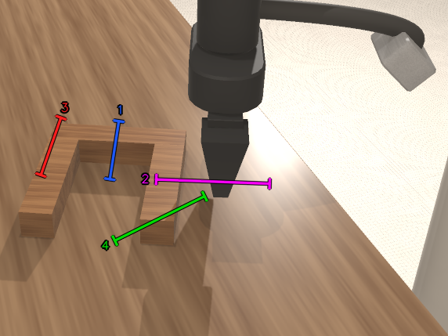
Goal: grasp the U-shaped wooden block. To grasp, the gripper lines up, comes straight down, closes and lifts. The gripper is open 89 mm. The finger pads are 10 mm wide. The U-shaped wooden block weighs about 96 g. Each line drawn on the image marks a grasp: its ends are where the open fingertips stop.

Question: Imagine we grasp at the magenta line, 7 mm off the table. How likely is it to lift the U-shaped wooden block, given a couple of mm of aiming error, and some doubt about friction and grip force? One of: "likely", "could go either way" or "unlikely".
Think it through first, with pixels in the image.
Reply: Open fingertips: (156, 179) and (269, 183)
Way in: a finger hits the U-shaped wooden block at (155, 167).
Answer: unlikely
